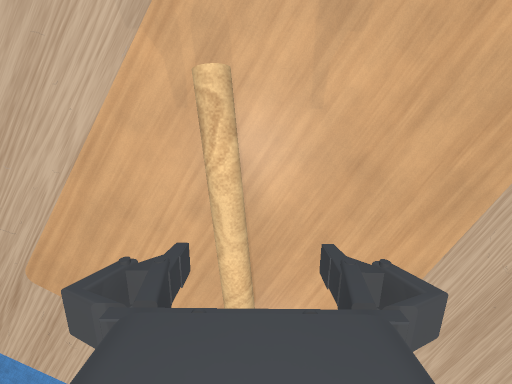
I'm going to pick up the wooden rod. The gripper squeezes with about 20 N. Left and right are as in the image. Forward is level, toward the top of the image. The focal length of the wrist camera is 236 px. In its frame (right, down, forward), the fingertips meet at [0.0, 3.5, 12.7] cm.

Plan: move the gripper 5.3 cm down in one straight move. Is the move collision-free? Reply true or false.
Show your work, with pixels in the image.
Path of the gripper's tip: [255, 257] to [255, 221]
Height above the table: 4.7 cm to -0.6 cm
After 4.7 cm, a finger hits the table at [303, 235].
Answer: false
